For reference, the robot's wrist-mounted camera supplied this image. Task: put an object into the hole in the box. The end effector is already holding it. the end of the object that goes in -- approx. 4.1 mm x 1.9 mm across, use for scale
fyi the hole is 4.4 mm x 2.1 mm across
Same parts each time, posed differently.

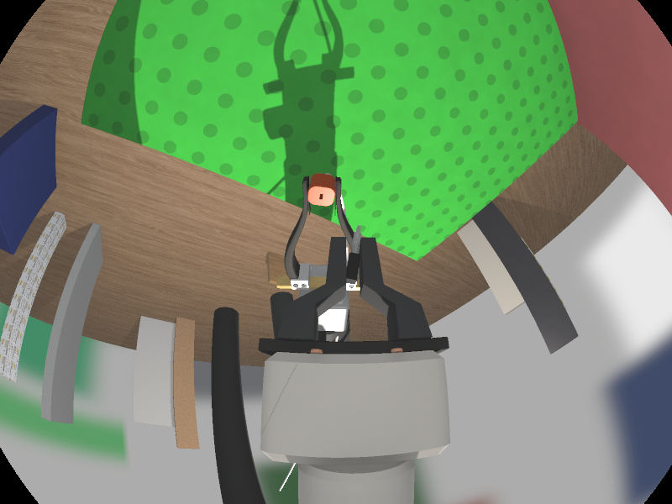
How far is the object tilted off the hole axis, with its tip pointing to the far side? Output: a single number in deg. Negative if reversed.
-9.3

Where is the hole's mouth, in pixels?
[321, 196]

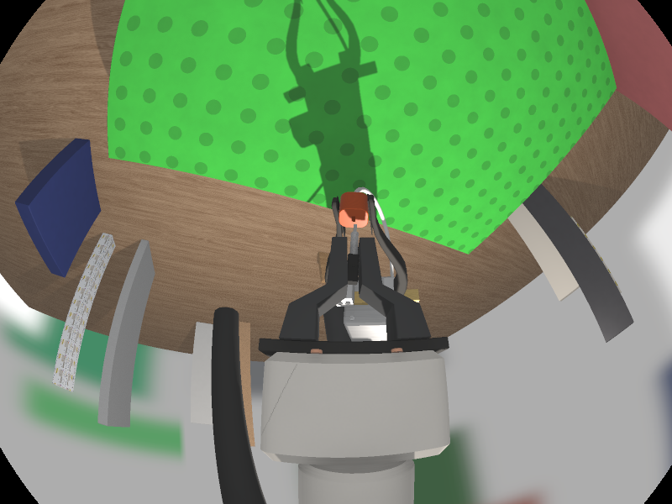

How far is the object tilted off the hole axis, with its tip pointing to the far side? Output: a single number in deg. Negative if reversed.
-12.0

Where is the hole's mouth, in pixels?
[353, 218]

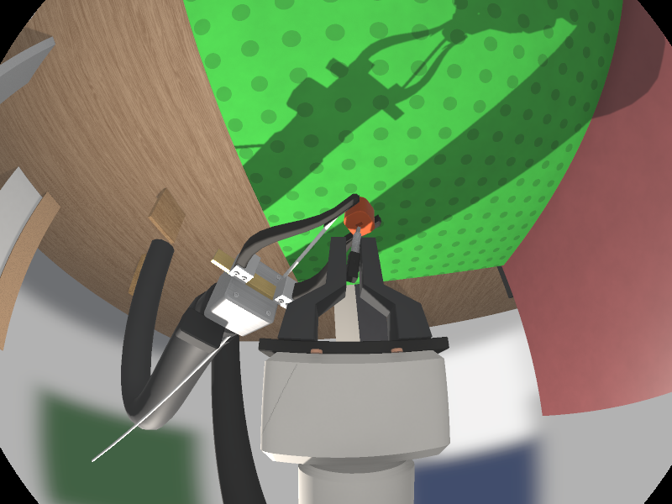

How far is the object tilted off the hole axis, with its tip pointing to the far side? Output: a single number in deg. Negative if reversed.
-8.1

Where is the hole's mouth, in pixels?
[359, 224]

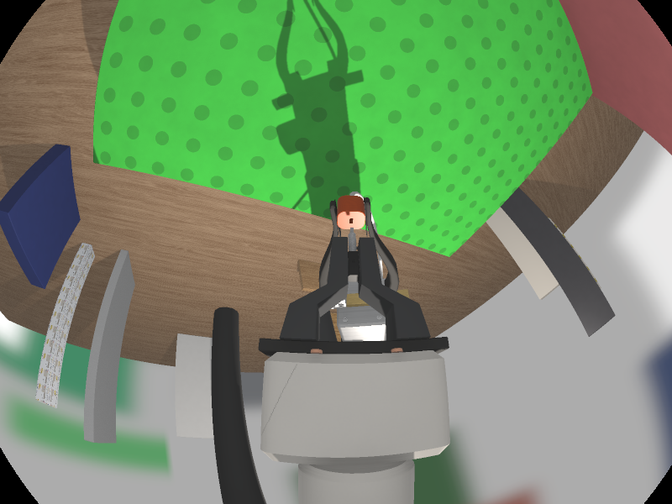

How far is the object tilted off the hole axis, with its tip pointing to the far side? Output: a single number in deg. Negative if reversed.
0.0

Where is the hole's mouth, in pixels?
[351, 220]

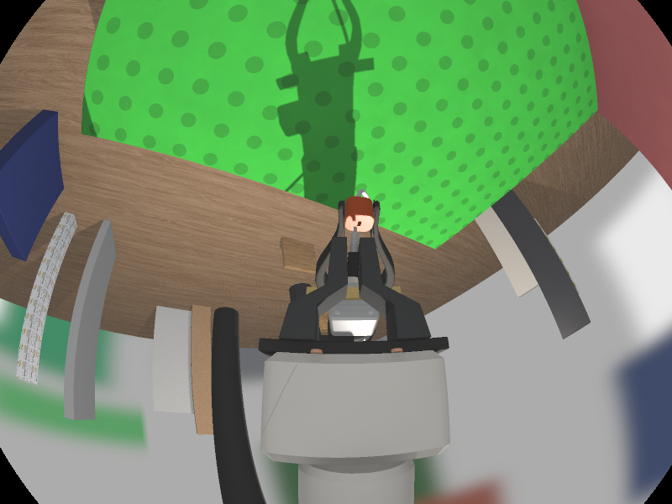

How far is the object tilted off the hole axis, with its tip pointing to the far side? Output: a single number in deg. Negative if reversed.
1.9

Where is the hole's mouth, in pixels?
[359, 223]

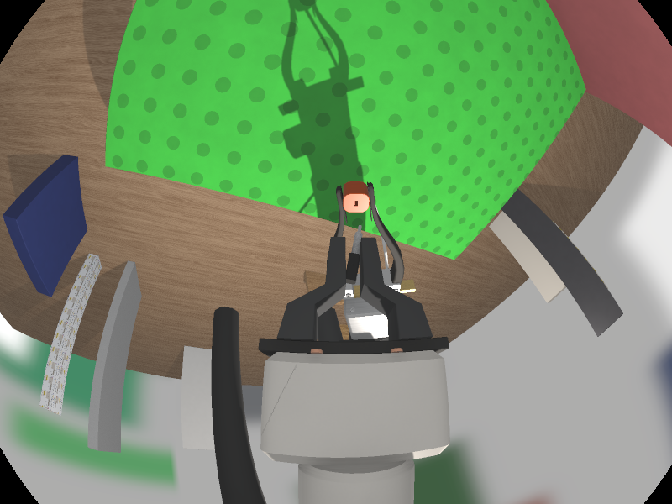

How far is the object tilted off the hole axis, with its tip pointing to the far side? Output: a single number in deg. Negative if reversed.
-12.8

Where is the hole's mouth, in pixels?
[356, 203]

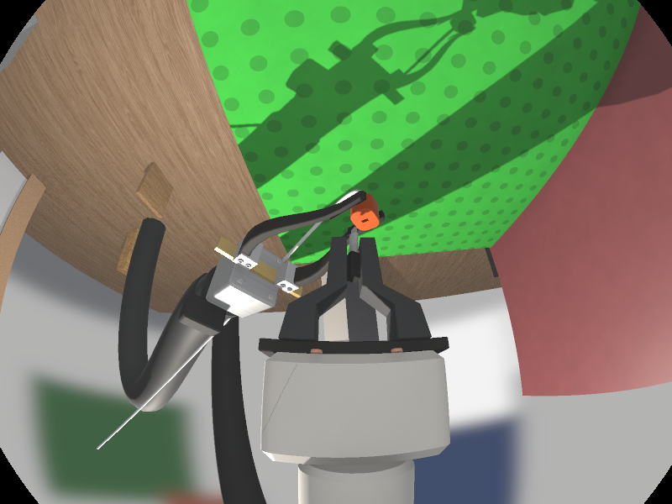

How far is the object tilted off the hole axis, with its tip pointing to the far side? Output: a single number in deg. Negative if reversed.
0.0

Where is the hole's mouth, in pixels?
[365, 220]

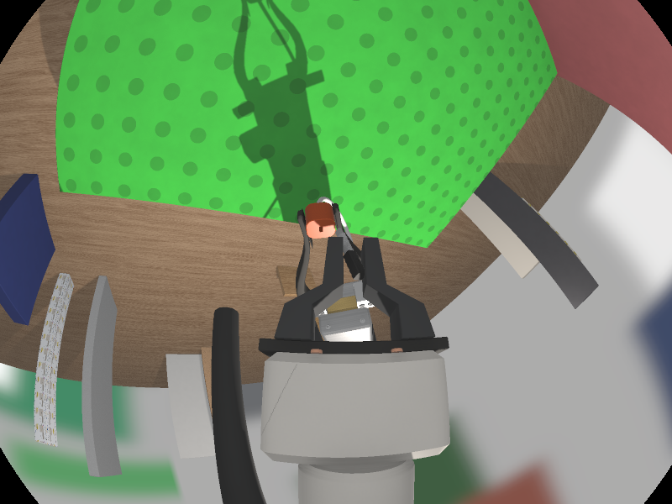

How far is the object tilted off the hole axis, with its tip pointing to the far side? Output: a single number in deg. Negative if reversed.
-1.0

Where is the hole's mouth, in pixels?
[321, 229]
